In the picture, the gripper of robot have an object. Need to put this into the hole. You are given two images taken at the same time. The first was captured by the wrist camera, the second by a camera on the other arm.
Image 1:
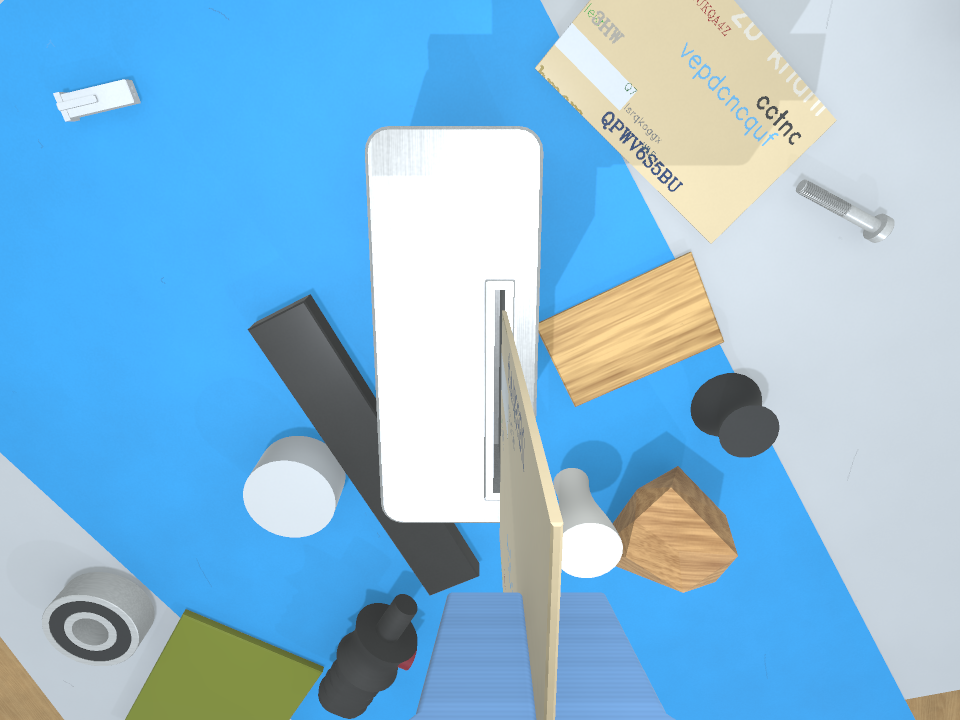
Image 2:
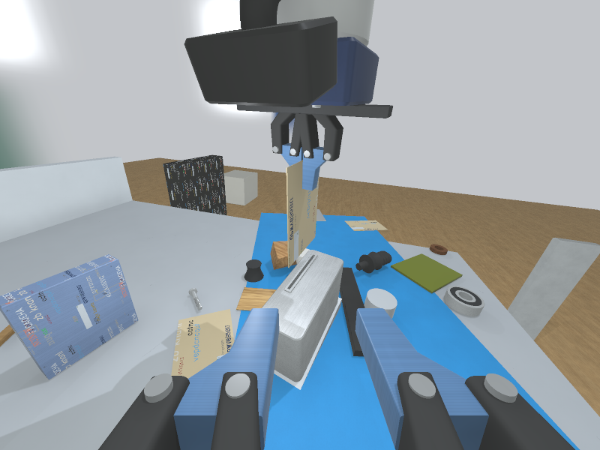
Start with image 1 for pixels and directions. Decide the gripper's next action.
It's lined up and straight, so push it straight in.

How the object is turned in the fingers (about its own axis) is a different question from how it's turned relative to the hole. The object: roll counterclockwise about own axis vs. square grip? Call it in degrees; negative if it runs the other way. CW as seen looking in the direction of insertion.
0
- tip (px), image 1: (502, 431)
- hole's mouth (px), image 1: (498, 396)
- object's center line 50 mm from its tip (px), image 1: (517, 562)
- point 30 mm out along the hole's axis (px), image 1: (503, 440)
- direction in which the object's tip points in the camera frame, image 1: [0.00, -0.26, 0.97]
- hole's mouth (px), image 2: (302, 270)
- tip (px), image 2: (303, 250)
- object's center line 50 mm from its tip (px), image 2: (304, 202)
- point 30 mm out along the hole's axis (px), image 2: (303, 246)
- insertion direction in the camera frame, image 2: [-0.01, 0.86, 0.51]
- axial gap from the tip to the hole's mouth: 24.6 mm
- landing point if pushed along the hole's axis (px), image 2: (302, 270)
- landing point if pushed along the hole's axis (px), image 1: (498, 396)
